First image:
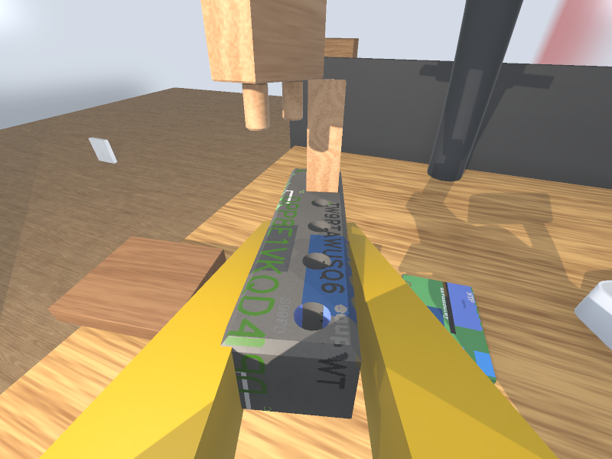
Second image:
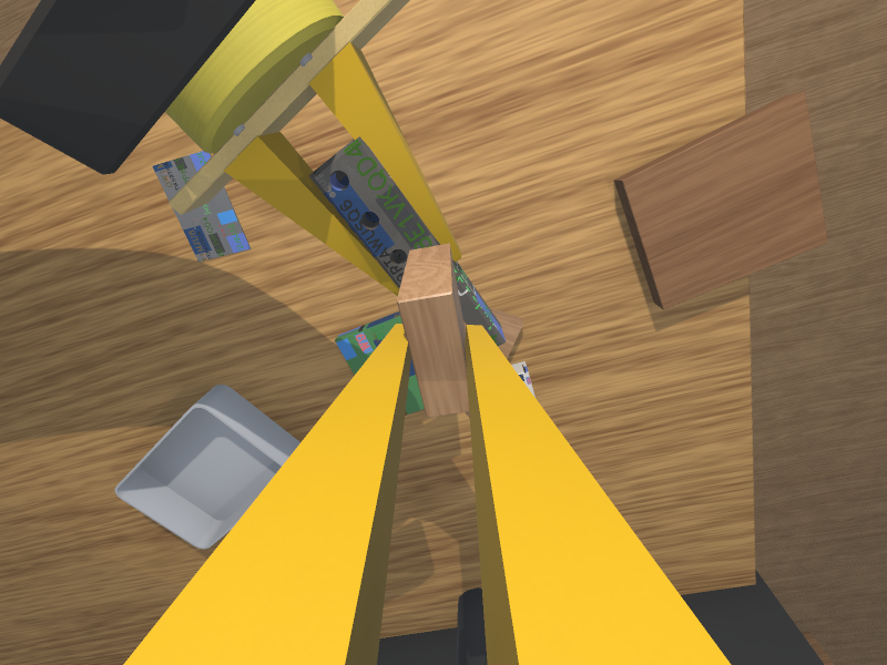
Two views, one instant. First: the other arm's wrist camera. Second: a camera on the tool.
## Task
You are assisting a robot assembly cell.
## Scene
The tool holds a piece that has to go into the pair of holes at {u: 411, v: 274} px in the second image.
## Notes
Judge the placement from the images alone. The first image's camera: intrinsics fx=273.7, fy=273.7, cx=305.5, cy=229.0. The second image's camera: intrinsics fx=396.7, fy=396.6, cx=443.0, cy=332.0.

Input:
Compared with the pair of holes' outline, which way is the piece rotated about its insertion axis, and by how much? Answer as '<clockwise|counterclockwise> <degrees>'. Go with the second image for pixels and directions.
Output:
clockwise 23.8
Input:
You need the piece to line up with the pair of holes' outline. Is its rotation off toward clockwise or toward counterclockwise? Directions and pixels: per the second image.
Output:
It's off toward clockwise.
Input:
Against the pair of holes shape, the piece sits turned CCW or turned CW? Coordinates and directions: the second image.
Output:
CW
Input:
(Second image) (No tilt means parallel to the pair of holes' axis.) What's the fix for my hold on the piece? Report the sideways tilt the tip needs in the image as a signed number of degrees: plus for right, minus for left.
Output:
-1.5°
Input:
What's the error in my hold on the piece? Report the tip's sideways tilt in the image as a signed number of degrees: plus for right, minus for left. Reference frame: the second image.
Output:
1.5°
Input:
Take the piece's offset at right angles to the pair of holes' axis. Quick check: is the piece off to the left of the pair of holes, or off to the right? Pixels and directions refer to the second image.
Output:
It's off to the right.
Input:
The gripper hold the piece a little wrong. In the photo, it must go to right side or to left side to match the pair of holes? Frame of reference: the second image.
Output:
Left side
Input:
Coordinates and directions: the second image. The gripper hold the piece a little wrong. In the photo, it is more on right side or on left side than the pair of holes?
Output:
Right side
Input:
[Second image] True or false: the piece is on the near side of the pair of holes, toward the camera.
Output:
True
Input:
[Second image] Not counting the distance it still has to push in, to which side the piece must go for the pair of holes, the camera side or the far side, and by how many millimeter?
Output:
To the far side, 8.2 mm.
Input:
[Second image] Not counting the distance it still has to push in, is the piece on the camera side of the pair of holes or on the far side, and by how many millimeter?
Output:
On the camera side, 8.2 mm.
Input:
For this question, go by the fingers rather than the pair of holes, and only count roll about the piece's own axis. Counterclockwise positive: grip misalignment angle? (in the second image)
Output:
+11.6°
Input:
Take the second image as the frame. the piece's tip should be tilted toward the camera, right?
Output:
yes
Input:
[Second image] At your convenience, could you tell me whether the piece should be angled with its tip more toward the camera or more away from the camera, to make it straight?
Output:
Toward
